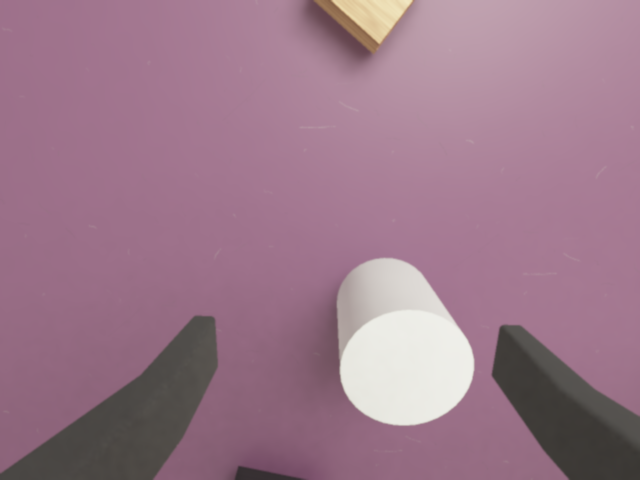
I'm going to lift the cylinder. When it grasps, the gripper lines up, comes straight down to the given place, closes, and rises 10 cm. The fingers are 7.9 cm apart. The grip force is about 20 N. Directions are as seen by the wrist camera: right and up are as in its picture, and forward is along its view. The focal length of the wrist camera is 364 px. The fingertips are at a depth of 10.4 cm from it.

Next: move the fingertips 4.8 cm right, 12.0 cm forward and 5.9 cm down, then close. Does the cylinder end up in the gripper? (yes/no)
no

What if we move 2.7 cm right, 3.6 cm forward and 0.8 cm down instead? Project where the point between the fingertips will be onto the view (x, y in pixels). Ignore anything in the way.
(415, 340)

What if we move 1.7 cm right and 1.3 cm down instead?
(414, 392)
